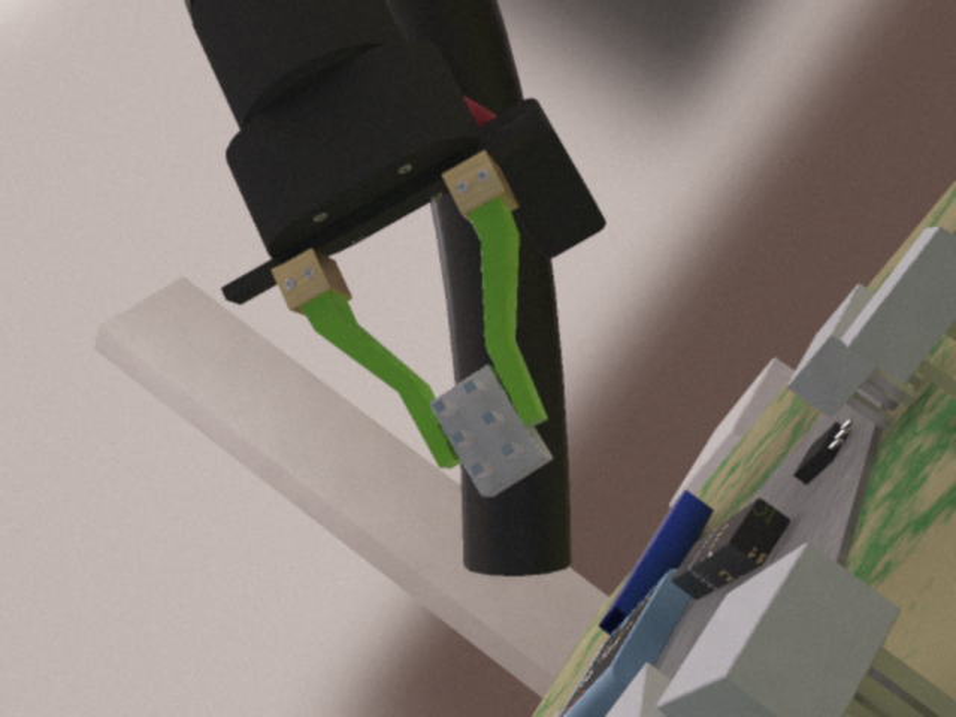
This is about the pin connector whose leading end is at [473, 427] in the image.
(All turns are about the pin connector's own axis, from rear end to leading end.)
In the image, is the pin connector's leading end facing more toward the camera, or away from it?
toward
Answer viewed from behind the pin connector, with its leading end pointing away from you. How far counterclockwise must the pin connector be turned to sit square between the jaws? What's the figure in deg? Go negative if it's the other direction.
5
